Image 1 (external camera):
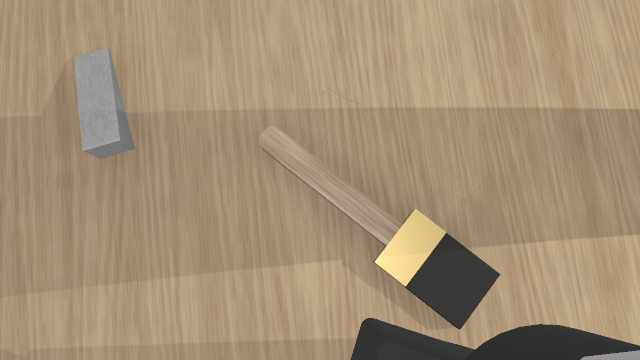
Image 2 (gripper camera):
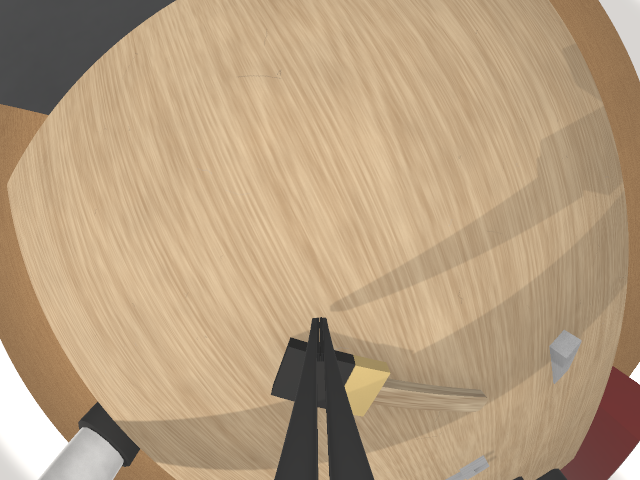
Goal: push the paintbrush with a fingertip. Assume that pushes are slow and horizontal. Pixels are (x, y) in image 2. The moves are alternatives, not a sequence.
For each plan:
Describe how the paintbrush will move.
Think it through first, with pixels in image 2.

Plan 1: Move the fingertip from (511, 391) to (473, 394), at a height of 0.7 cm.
Center of mass: (377, 390)
Looking along the push, its line passes 0.1 cm left of the center of mass.
That leaves almost no lever to turn it.
Answer: It slides along with almost no turn.

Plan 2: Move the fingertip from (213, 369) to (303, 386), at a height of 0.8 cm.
Center of mass: (377, 390)
Looking along the push, its line passes 0.1 cm left of the center of mass.
That leaves almost no lever to turn it.
Answer: It slides along with almost no turn.

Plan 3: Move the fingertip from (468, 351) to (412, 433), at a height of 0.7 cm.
Center of mass: (377, 390)
Looking along the push, its line passes 5.7 cm left of the center of mass.
Pushing on the left turns it clockwise.
Answer: It slides, and turns clockwise by about 30° (seen from above).

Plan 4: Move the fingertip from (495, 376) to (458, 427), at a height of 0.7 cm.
Center of mass: (377, 390)
Looking along the push, its line passes 10.7 cm left of the center of mass.
Pushing on the left turns it clockwise.
Answer: It slides, and turns clockwise by about 20° (seen from above).

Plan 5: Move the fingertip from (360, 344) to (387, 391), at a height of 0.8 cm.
Center of mass: (377, 390)
Looking along the push, its line passes 0.6 cm left of the center of mass.
The fingertip meets that side 47° from head-on, so it slides along it, and the force ends up near the center of mass.
Answer: It slides along with almost no turn.

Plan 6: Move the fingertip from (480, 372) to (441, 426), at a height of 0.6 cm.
Center of mass: (377, 390)
Looking along the push, its line passes 8.4 cm left of the center of mass.
Pushing on the left turns it clockwise.
Answer: It slides, and turns clockwise by about 20° (seen from above).
